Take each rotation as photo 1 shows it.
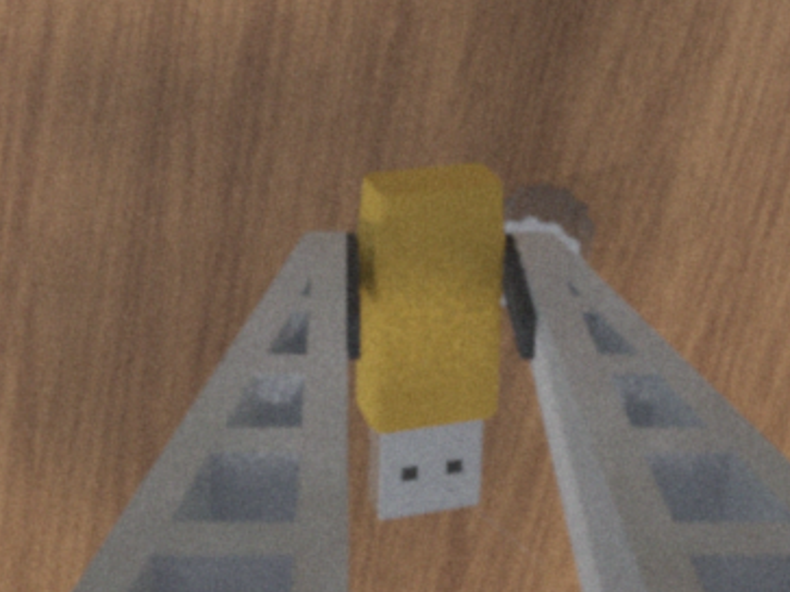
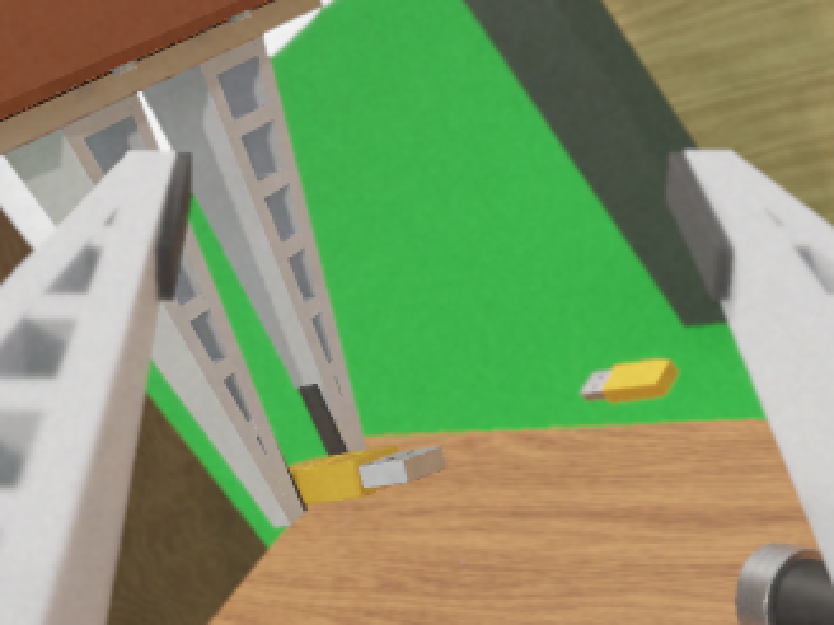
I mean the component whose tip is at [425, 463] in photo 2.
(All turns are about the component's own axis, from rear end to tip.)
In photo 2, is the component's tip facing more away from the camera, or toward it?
toward
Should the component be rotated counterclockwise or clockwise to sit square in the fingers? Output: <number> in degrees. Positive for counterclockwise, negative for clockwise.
-15
